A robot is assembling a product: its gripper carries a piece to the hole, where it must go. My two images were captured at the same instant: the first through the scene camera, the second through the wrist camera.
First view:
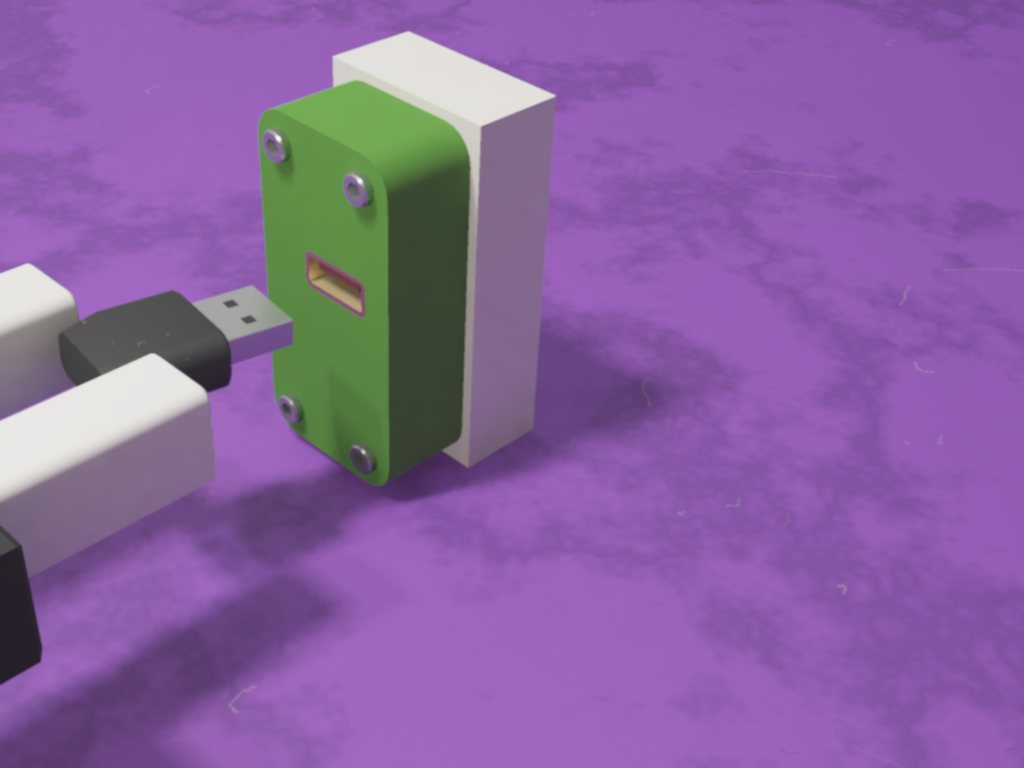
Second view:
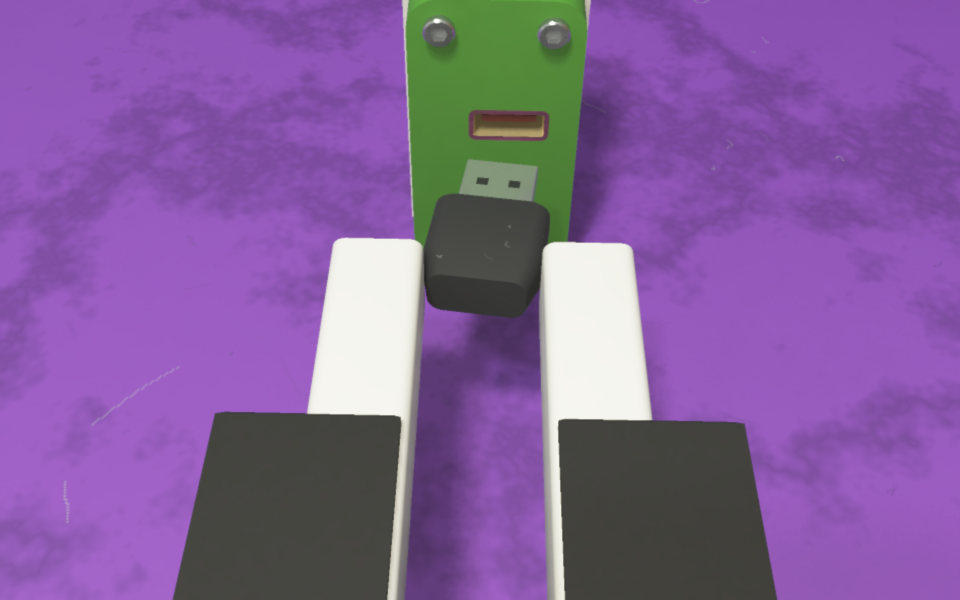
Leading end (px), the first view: (273, 314)
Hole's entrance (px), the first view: (335, 283)
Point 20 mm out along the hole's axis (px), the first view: (230, 331)
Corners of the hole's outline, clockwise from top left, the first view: (309, 255), (361, 286), (361, 313), (310, 281)
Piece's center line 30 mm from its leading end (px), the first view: (86, 372)
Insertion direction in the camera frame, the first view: [0.69, -0.39, 0.60]
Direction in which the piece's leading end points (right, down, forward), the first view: [0.78, -0.30, 0.55]
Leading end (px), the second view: (502, 172)
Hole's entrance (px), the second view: (508, 125)
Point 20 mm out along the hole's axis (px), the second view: (509, 201)
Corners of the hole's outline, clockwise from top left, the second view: (473, 113), (544, 115), (543, 137), (473, 135)
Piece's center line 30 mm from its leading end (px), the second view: (476, 294)
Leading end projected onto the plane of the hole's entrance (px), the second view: (502, 130)
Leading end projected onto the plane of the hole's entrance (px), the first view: (330, 287)
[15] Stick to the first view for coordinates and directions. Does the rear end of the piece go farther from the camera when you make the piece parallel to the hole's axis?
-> No
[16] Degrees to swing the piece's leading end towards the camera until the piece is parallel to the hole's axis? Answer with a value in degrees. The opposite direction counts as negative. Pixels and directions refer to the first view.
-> -4.2
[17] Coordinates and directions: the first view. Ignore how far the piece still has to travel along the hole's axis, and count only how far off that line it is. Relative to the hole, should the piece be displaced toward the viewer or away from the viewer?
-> Toward the viewer
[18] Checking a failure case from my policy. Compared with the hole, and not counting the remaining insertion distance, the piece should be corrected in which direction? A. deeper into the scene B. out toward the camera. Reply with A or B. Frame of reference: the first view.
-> B
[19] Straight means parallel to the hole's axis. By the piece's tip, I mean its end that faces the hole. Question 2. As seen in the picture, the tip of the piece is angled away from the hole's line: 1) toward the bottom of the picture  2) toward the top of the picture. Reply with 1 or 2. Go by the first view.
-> 1
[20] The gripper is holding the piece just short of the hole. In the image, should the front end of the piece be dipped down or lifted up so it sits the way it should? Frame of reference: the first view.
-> up
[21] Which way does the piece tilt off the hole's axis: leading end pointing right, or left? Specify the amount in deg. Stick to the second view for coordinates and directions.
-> Right, 7.4°
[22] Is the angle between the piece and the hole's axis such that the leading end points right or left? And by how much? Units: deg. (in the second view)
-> Right, 7.4°
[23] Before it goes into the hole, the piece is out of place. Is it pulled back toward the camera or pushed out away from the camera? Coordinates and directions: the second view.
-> Pushed out
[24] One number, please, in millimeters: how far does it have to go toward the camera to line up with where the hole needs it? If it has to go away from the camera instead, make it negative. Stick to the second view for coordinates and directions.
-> +1.2 mm
